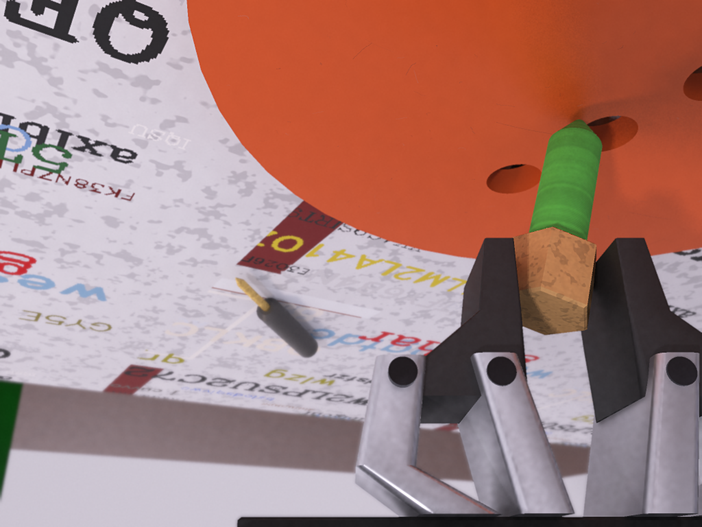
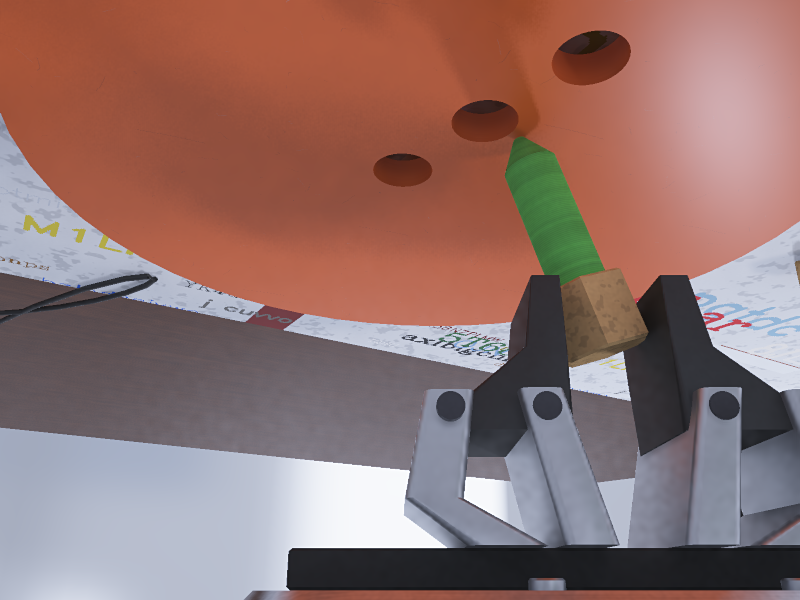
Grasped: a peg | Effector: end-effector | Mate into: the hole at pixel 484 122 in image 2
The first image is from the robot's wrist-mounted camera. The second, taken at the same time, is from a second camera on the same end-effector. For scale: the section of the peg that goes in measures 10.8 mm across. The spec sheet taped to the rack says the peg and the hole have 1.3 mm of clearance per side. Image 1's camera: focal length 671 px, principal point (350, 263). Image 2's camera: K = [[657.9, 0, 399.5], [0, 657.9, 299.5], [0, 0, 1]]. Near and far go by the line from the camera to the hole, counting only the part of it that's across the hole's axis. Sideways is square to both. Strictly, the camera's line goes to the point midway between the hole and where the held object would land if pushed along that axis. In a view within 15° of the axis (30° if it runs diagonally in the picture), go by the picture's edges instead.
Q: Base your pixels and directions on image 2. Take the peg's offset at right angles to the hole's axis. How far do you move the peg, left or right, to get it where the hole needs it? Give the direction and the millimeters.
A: 6.6 mm left
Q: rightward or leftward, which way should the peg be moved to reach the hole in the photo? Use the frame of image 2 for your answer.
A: leftward
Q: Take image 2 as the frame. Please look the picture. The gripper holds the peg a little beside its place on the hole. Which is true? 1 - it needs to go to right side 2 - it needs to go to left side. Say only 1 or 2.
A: 2
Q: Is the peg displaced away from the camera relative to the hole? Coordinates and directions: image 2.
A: Yes
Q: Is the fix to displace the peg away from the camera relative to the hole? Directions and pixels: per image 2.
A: No
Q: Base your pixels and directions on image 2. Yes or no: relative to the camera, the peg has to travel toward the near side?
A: Yes
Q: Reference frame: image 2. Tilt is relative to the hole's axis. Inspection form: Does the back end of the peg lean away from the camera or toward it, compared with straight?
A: The back end leans 8° away from the camera.
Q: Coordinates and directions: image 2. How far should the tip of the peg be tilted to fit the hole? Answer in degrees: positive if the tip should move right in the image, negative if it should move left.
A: +17°
